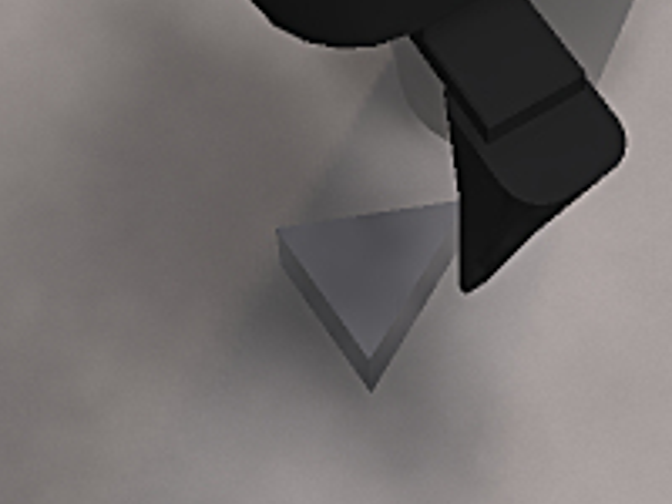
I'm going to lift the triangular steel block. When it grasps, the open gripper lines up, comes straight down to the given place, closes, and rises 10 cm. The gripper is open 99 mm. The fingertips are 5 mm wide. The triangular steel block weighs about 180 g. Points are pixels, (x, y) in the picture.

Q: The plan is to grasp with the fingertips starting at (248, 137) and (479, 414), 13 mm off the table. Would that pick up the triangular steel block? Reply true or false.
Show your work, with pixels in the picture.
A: Way in: clear.
The fingers overlap it by 11 mm from their tips.
Width at the pads: 31 mm
Once gripped, the pads press on it about 25° from head-on.
Weight: about 180 g
Center of mass: (372, 279), 1 mm horizontally from the middle of where it's gripped
The pads can hold that.
Answer: true
